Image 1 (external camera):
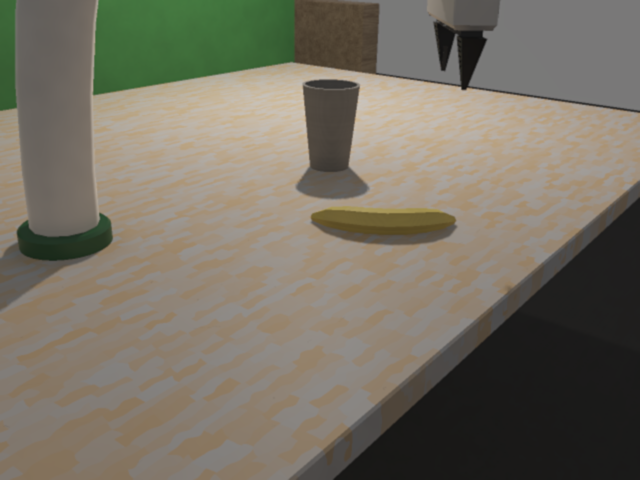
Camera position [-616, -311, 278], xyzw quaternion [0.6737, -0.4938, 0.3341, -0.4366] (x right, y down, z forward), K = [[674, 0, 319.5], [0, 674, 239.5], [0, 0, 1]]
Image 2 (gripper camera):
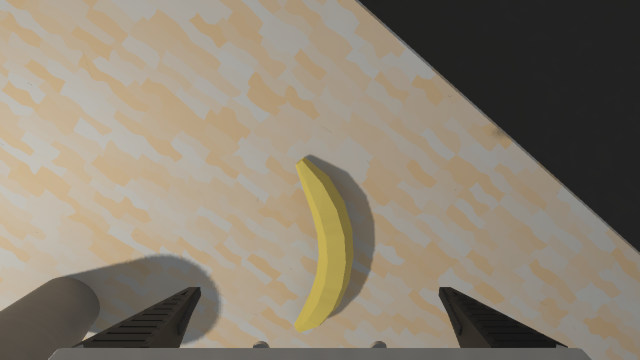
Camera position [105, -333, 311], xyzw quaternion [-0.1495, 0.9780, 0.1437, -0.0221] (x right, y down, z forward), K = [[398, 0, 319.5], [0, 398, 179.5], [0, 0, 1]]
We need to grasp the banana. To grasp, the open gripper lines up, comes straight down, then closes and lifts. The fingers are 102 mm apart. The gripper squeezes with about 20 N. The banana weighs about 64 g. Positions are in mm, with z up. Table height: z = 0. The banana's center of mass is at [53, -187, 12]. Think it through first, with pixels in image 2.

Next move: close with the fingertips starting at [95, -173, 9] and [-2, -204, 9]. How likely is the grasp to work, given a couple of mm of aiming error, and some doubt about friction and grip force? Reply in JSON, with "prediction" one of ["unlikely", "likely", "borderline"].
Open fingertips: [274, 254] and [395, 254]
Their height above the table: 9 mm
Way in: clear.
The fingers overlap it by 16 mm from their tips.
Width at the pads: 28 mm
Once gripped, the pads press on it head-on.
Weight: about 64 g
Center of mass: [327, 254], 8 mm horizontally from the middle of where it's gripped
The pads can hold that.
Answer: {"prediction": "likely"}
